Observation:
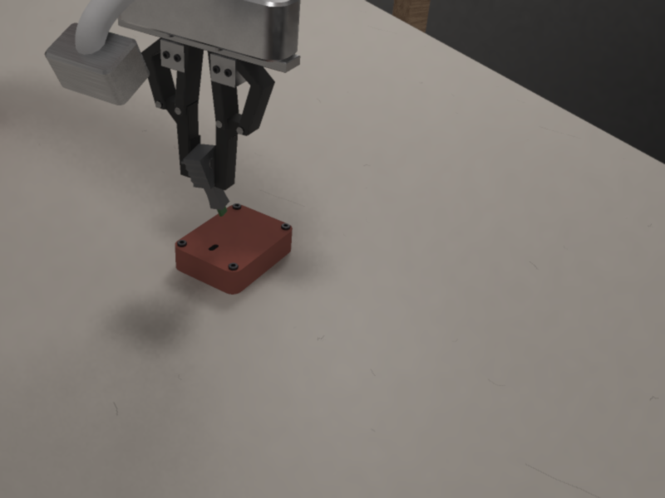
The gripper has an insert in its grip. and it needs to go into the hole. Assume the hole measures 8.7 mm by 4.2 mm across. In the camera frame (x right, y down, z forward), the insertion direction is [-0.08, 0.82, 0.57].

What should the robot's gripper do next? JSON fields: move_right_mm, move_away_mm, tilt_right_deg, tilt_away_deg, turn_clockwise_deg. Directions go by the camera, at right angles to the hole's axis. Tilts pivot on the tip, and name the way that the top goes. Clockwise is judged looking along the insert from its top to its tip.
{"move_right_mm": -6.7, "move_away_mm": -7.7, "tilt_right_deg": 18, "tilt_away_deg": 3, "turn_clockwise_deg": 4}
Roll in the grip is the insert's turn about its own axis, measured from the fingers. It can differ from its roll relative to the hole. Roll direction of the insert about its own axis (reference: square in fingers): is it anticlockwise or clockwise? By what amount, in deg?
Can't tell exactly from this view: probably between 20.0° clockwise and 17.0° anticlockwise. A closer look or another angle would help.
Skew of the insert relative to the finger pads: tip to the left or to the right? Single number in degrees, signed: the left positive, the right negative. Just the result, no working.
-13.0
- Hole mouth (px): (213, 247)
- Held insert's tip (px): (223, 213)
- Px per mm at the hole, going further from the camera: 0.8
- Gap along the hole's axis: 22.8 mm
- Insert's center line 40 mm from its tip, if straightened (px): (223, 160)
